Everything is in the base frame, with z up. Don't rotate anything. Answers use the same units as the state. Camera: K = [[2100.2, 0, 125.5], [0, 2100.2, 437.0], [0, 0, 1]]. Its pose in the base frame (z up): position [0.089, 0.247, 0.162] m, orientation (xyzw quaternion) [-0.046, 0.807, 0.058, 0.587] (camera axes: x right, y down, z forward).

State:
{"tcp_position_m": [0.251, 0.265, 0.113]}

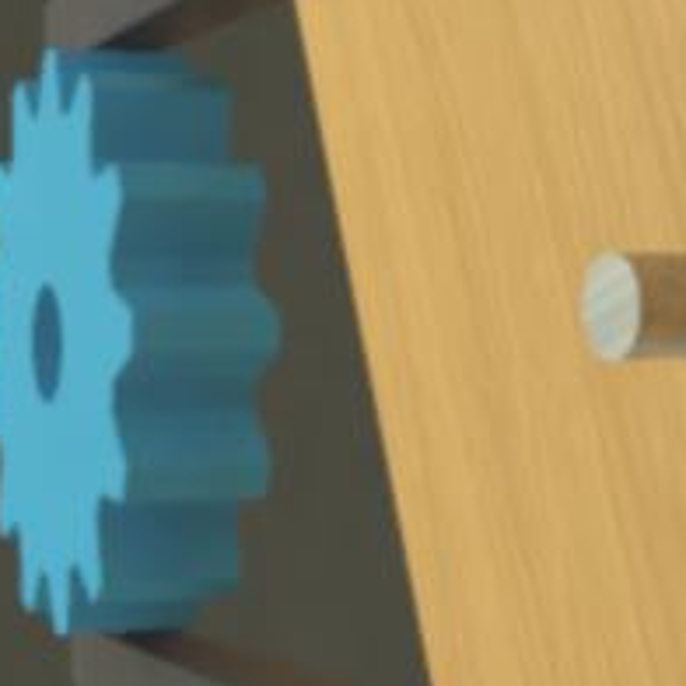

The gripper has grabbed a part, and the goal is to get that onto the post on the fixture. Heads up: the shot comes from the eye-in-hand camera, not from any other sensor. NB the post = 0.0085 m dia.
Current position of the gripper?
[0.251, 0.265, 0.113]

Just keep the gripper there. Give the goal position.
[0.251, 0.265, 0.113]
